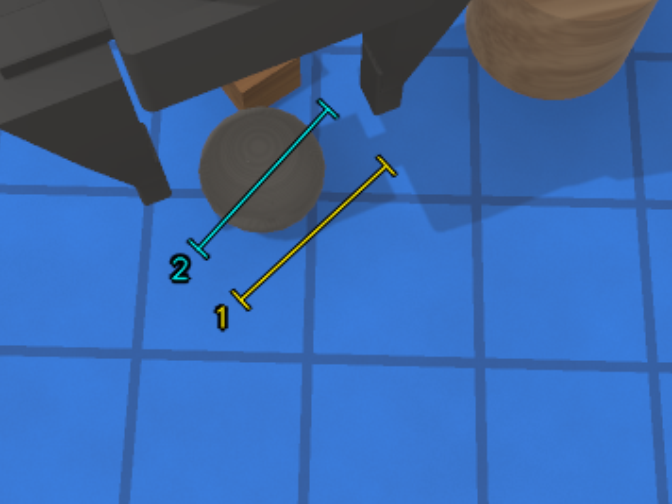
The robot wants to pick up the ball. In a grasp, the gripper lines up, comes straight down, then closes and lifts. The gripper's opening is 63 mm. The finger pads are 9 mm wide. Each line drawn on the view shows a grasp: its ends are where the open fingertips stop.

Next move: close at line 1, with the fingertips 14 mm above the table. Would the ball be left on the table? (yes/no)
yes
